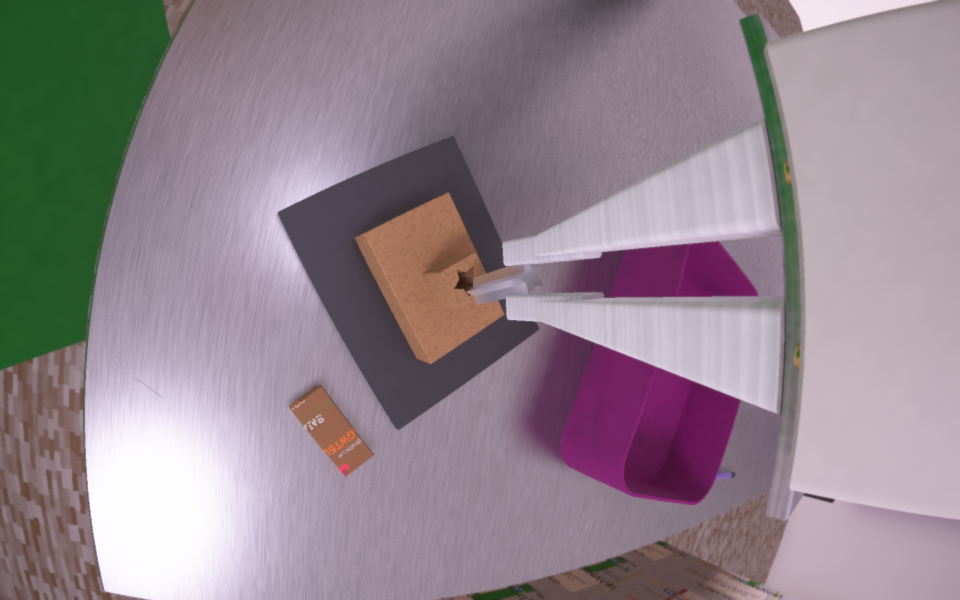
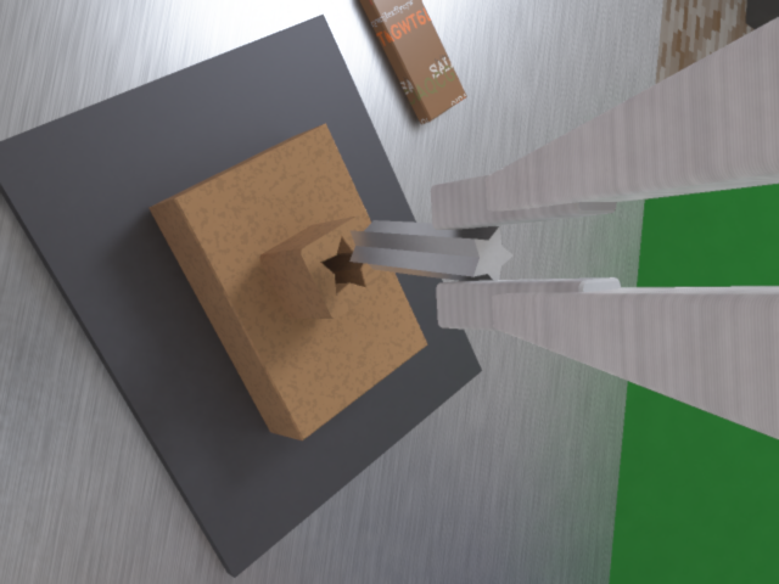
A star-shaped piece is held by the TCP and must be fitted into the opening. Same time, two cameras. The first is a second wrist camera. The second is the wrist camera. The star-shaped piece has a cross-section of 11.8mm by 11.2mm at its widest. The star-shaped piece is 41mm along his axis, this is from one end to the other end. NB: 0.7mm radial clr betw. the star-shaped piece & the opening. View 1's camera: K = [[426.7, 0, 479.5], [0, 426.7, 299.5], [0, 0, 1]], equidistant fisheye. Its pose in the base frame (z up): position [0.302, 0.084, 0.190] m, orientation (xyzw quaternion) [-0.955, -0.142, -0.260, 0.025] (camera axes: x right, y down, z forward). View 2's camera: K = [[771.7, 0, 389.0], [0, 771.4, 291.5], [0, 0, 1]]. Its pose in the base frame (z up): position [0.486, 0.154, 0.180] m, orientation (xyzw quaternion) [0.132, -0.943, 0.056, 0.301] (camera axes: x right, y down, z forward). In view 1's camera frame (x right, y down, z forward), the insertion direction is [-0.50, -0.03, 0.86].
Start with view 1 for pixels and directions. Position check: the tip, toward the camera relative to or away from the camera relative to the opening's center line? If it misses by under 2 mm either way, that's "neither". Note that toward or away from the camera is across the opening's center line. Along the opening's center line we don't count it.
neither
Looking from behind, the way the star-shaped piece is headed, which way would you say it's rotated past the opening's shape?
Clockwise.
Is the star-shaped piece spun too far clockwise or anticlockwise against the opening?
clockwise
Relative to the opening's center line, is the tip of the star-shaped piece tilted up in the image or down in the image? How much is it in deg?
Down, 7 deg
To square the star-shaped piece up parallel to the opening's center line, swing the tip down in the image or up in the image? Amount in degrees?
Up, 7 deg
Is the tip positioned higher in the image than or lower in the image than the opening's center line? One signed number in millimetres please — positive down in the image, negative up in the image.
4.6
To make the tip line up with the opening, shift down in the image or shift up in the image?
Up
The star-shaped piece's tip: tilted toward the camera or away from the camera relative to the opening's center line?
Away
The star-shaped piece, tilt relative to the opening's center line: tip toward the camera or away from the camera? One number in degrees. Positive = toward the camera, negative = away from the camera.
-3
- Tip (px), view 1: [478, 291]
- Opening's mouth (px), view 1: [467, 280]
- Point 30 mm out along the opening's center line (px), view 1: [503, 279]
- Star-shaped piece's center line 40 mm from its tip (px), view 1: [529, 277]
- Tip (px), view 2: [366, 245]
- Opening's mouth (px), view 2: [347, 266]
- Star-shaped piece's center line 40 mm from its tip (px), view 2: [488, 256]
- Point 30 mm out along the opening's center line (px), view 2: [421, 259]
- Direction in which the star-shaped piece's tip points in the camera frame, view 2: [-0.62, -0.10, 0.78]
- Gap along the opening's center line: 9.7 mm
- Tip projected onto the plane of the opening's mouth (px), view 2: [345, 248]
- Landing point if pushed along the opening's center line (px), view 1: [468, 290]
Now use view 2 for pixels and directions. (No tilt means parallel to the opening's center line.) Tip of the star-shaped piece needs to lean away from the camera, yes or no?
Yes
